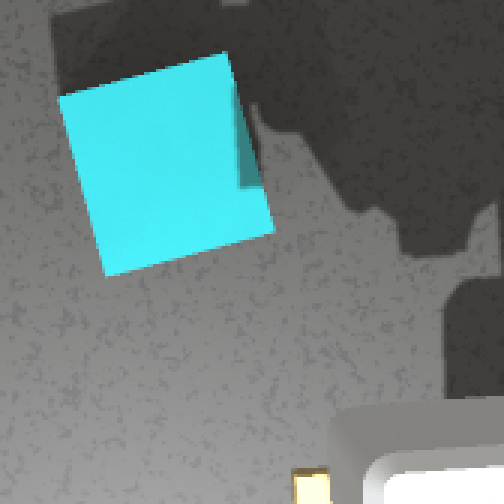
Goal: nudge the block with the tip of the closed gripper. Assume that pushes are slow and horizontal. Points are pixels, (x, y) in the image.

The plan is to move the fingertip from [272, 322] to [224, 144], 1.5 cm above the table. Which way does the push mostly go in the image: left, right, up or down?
up

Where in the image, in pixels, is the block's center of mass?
[163, 162]

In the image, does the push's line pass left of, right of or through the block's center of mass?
Right of it

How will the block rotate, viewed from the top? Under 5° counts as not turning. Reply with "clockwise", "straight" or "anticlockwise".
anticlockwise
